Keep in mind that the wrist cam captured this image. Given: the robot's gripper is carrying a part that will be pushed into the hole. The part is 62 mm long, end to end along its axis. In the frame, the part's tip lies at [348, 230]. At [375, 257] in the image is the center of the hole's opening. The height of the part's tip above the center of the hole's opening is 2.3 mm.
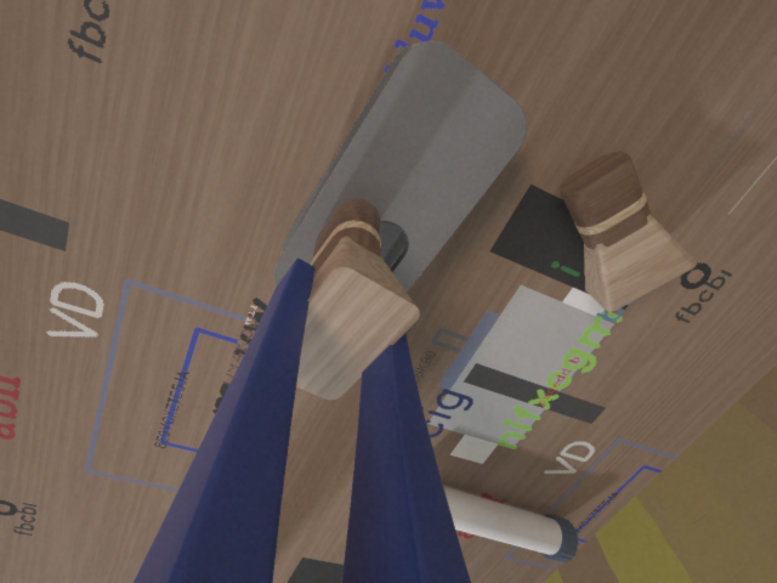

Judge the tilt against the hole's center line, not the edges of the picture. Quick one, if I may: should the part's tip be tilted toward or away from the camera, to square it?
Away

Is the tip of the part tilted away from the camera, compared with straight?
No

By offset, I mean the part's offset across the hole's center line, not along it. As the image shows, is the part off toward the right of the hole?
No

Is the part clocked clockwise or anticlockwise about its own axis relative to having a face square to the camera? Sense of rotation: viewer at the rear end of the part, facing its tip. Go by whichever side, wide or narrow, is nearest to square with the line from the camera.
Clockwise

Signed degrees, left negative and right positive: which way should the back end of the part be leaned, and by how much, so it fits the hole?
+3.3°

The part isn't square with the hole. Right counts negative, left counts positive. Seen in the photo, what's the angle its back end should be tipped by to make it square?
-3.3°

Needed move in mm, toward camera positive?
-13.0 mm

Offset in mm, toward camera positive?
13.0 mm

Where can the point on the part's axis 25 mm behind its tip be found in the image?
[344, 266]

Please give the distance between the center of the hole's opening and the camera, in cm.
17.6 cm

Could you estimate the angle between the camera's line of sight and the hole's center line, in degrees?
24.5

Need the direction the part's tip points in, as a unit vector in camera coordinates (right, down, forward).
[-0.02, -0.60, 0.80]

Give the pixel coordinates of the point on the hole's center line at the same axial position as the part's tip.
[375, 259]

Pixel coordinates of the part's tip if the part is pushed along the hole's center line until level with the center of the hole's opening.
[348, 228]

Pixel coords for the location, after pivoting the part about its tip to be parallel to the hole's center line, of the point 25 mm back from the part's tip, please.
[347, 257]
